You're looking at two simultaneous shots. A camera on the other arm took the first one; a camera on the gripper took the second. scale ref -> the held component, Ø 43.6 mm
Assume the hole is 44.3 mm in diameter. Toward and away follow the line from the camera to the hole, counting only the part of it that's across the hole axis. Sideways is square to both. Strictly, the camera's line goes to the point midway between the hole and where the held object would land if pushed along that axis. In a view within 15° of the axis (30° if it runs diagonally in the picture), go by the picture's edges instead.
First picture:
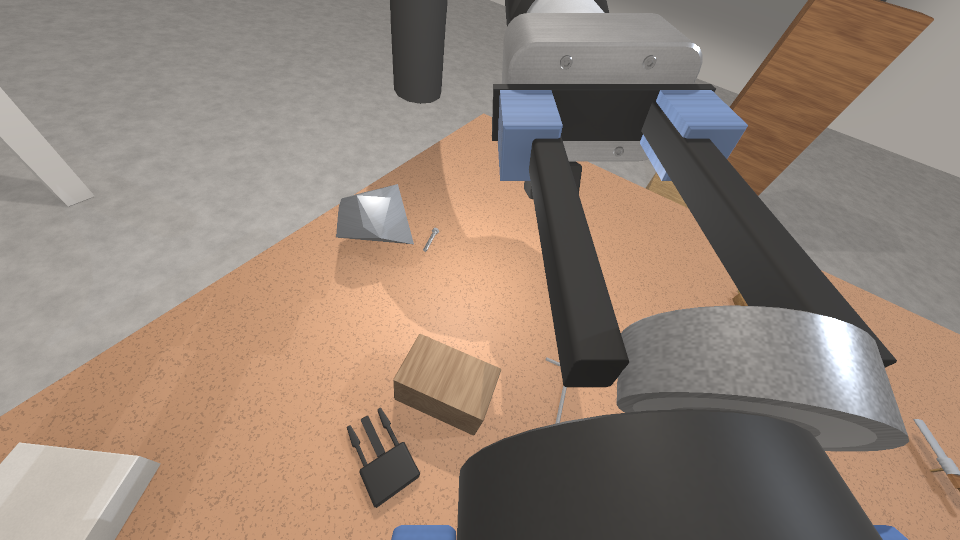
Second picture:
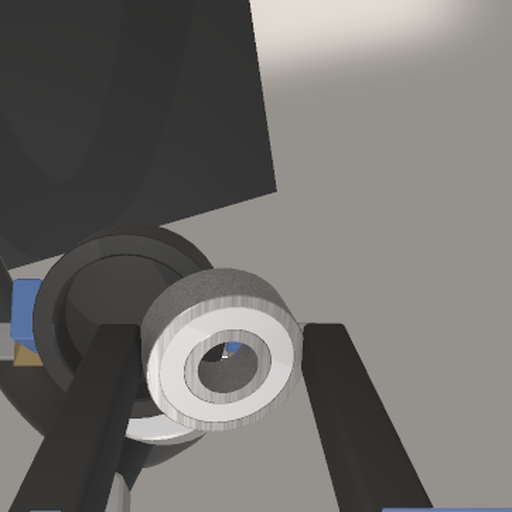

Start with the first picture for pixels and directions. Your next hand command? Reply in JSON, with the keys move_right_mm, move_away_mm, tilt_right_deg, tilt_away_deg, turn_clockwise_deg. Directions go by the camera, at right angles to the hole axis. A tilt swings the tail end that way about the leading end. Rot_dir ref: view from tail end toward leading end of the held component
{"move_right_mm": -22.1, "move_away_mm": -12.7, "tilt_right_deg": -19, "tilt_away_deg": 7, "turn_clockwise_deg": 0}
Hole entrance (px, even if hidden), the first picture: (619, 473)
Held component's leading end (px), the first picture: (735, 423)
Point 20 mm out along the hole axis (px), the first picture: (593, 370)
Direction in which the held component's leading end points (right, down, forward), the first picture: [-0.22, 0.85, -0.47]
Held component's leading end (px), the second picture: (215, 337)
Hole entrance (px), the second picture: (129, 330)
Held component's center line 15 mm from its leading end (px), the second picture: (228, 367)
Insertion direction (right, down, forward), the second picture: [-0.02, -0.32, 0.95]
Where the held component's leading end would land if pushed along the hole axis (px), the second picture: (216, 329)
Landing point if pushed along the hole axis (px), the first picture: (761, 474)
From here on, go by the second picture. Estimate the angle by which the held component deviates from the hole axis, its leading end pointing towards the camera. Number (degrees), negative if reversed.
12
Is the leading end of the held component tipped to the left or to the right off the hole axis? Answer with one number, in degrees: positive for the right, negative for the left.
-16
